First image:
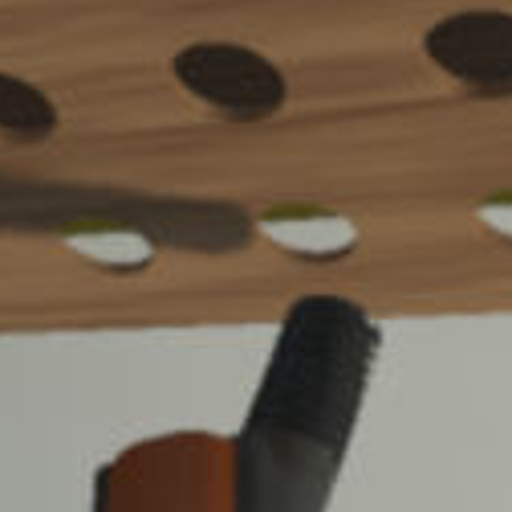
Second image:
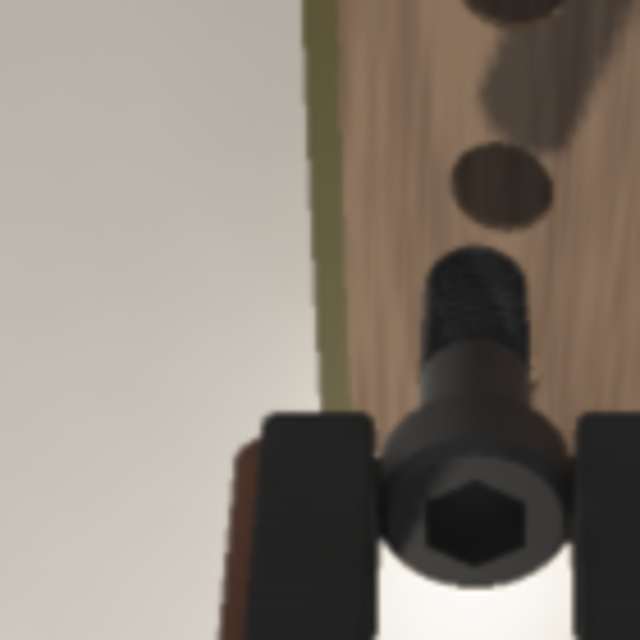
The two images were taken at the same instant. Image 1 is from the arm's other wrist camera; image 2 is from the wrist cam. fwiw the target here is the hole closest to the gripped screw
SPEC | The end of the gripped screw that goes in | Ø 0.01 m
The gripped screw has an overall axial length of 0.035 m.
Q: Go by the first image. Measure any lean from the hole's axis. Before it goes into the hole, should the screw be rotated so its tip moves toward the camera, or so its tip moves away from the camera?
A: It should be rotated so its tip moves toward the camera.

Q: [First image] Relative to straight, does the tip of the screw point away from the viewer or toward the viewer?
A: away

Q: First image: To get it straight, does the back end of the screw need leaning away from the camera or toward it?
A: Away from the camera

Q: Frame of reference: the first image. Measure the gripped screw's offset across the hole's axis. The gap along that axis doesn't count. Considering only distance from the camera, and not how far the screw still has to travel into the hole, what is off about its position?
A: It is too close to the camera

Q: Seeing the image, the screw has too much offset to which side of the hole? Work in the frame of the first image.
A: The right

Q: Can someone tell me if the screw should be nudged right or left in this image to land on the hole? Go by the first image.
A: It should be nudged left.

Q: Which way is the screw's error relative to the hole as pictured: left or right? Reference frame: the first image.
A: Right

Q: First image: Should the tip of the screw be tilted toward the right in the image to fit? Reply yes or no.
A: no

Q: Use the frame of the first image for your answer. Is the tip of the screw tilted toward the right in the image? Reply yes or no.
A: yes
